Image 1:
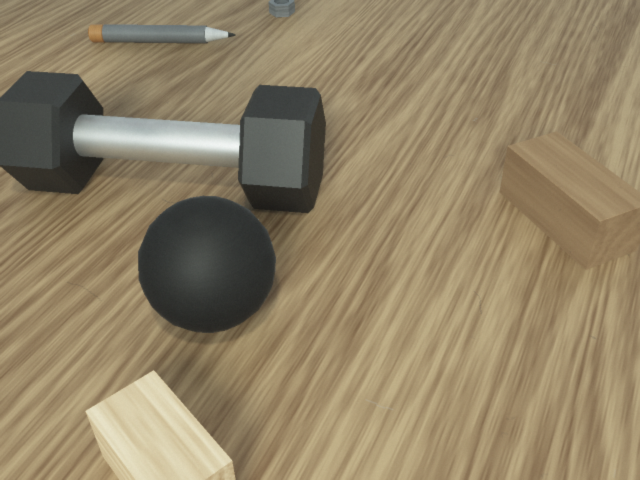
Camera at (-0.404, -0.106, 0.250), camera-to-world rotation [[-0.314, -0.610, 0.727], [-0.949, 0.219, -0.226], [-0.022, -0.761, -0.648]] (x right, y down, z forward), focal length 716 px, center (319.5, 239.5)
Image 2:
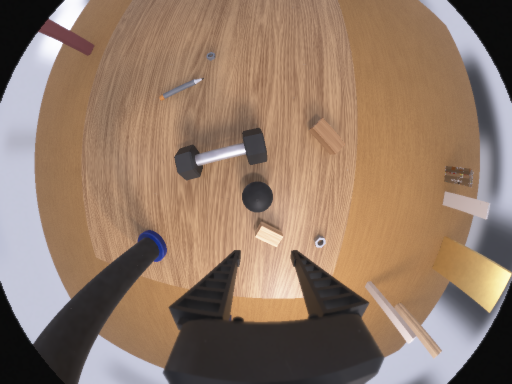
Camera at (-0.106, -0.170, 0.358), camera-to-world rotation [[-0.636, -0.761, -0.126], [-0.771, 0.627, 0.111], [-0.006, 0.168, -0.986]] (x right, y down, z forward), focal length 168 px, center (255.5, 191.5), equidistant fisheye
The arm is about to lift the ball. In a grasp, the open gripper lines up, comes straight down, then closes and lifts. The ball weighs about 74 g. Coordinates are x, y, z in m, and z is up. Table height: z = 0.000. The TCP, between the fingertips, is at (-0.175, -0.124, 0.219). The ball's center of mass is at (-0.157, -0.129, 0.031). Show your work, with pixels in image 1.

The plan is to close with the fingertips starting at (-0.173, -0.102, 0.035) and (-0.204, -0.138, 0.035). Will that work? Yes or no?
Open fingertips: (151, 295) and (250, 324)
Their height above the table: 0.035 m
Way in: a finger hits the ball at (152, 273).
Answer: No
